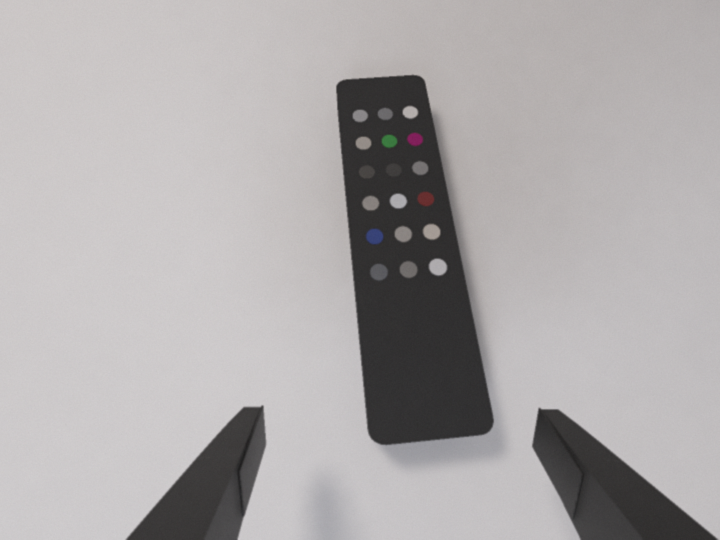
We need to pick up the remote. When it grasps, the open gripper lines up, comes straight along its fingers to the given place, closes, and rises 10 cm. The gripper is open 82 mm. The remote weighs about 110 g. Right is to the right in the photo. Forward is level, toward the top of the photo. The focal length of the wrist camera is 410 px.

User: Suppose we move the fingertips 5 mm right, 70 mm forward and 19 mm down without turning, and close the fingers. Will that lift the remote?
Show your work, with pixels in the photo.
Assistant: Open fingertips: (302, 244) and (502, 246)
Their height above the table: 19 mm
Way in: clear.
The fingers overlap it by 5 mm from their tips.
Width at the pads: 44 mm
Once gripped, the pads press on it about 5° from head-on.
Weight: about 110 g
Center of mass: (399, 235)
The pads can hold that.
Answer: Yes

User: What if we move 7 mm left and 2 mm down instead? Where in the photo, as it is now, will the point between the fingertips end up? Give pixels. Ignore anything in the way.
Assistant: (376, 426)

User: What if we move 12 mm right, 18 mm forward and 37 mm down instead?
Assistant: (420, 380)

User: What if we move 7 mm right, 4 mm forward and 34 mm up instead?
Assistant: (444, 402)

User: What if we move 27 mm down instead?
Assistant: (393, 427)

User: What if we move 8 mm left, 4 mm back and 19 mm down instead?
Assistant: (372, 439)
